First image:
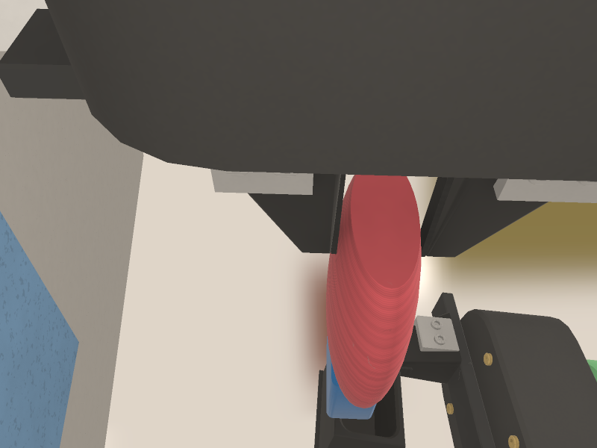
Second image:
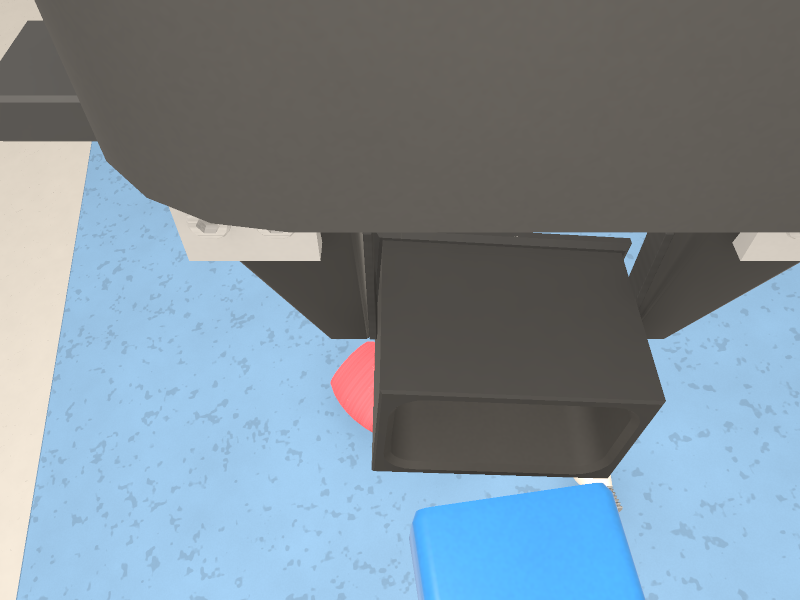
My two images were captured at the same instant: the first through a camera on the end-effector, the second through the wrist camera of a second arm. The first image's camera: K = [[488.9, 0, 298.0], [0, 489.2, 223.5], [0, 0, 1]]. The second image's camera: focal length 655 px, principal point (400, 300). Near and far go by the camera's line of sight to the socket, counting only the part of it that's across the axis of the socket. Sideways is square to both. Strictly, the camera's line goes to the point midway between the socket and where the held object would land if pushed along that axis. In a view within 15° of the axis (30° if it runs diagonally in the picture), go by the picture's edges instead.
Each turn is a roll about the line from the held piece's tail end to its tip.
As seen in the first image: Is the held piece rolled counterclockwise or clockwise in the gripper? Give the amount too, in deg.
0°
